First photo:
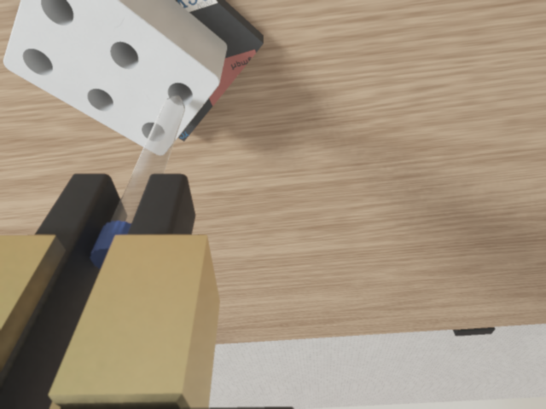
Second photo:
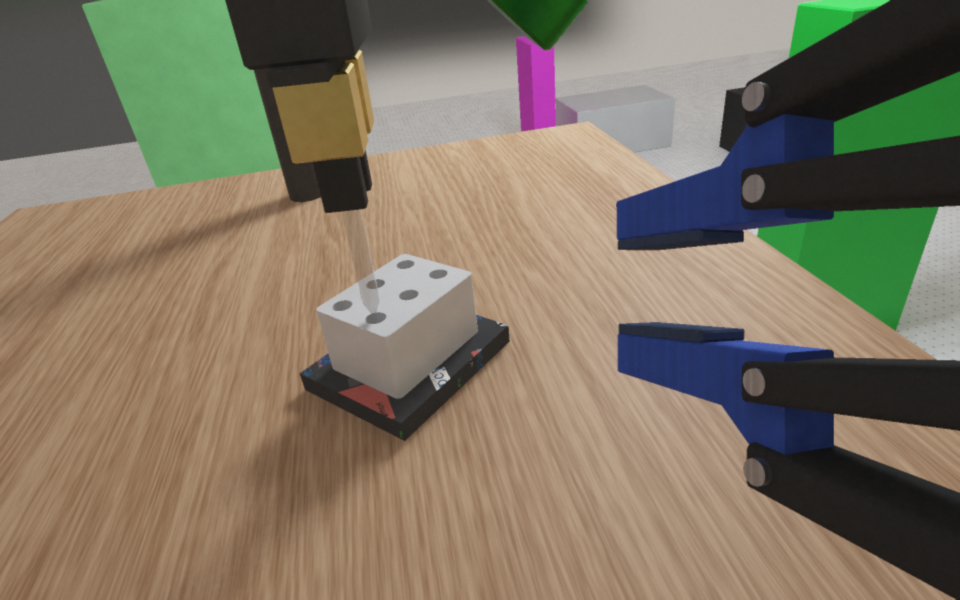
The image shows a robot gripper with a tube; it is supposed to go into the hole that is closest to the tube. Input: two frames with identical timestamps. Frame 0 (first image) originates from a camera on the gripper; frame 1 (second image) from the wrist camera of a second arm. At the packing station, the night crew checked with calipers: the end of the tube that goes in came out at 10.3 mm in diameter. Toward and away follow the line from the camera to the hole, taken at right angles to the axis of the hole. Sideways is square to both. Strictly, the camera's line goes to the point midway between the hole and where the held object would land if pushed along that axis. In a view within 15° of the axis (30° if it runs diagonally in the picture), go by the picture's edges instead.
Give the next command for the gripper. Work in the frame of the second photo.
Move the tube 1.0 mm to the near side. Then guide it straight in.
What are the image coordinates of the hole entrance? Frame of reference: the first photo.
(180, 94)
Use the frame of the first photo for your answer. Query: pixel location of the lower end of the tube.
(178, 98)
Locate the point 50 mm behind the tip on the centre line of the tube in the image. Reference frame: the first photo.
(154, 158)
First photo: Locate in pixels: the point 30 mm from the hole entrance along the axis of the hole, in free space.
(168, 126)
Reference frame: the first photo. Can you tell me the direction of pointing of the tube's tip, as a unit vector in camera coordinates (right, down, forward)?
[-0.02, -0.71, 0.71]
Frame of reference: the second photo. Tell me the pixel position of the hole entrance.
(375, 318)
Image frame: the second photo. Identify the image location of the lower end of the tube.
(373, 313)
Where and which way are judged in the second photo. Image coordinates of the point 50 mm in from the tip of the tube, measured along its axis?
(357, 237)
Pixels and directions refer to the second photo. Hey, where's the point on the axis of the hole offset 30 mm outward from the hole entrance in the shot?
(365, 274)
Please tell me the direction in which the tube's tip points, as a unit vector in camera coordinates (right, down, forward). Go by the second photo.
[0.09, 0.84, 0.53]
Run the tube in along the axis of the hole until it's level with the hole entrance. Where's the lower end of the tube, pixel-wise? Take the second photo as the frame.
(374, 317)
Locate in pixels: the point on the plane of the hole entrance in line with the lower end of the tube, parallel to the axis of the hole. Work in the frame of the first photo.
(178, 95)
